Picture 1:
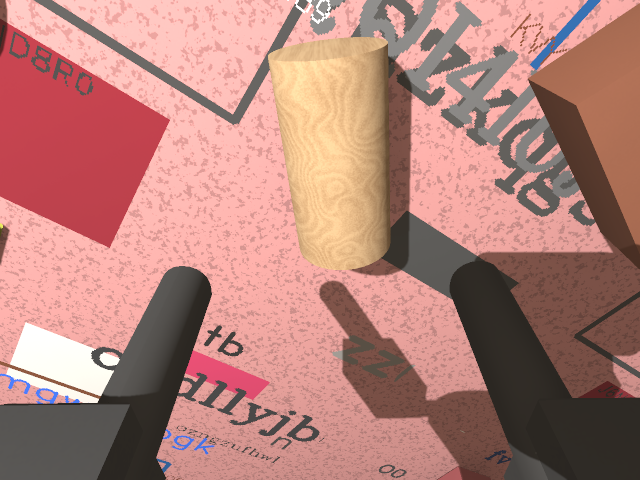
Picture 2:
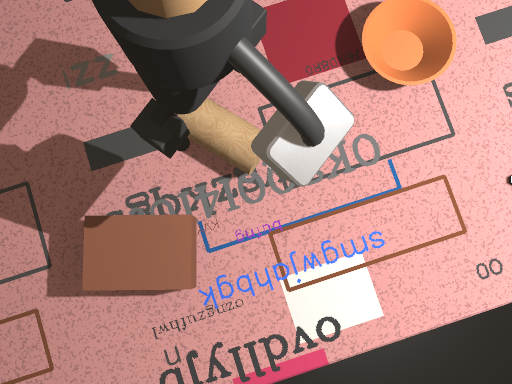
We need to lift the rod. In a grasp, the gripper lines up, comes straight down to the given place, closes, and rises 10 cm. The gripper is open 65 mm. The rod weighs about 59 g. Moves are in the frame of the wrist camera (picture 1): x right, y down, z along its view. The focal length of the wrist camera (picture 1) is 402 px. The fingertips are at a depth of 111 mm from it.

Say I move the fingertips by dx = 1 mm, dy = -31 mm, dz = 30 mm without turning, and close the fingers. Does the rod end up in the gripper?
No.

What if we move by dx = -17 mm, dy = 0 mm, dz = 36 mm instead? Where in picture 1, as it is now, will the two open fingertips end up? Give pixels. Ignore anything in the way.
(192, 273) and (370, 270)

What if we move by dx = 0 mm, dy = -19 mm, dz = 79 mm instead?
(256, 226) and (394, 223)
